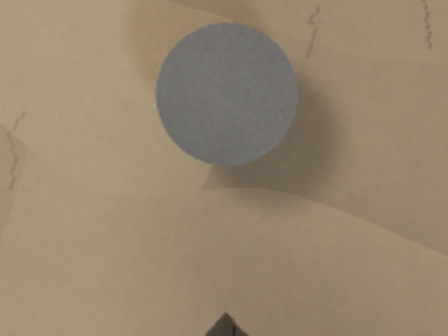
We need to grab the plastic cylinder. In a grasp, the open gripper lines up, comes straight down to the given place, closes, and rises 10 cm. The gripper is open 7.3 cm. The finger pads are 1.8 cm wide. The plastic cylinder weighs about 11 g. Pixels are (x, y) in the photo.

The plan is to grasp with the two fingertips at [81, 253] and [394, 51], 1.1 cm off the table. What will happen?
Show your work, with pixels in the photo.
Way in: clear.
The fingers overlap it by 1.0 cm from their tips.
Width at the pads: 2.5 cm
Once gripped, the pads press on it about 15° from head-on.
Weight: about 11 g
Center of mass: [227, 93], 0.8 cm horizontally from the middle of where it's gripped
The pads can hold that.
Answer: It's held firmly, and lifts cleanly.
